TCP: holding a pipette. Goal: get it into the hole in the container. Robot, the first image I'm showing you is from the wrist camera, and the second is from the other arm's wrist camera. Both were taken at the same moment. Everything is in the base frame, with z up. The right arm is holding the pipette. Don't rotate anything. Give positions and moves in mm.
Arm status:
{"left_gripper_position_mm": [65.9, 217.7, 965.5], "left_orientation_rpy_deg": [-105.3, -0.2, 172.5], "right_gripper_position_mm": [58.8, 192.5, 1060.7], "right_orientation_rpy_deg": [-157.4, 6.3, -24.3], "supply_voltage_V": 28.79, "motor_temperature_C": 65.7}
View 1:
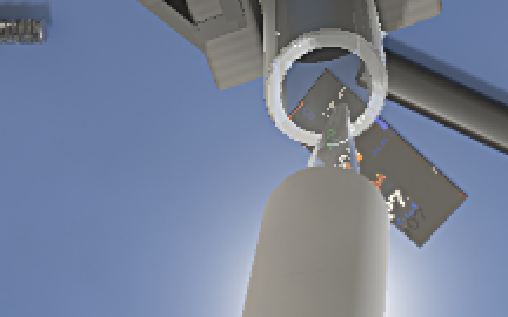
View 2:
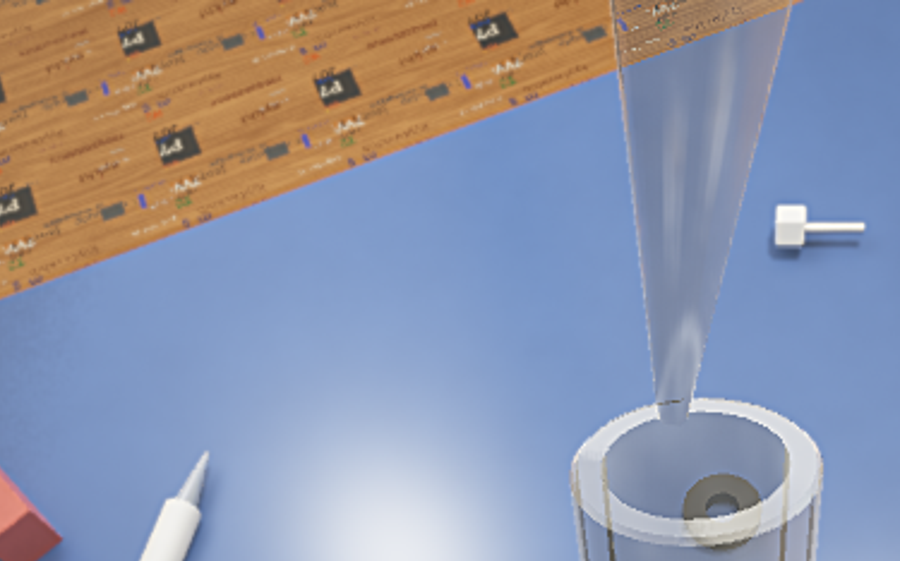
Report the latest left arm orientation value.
[-105.3, -0.2, 172.5]
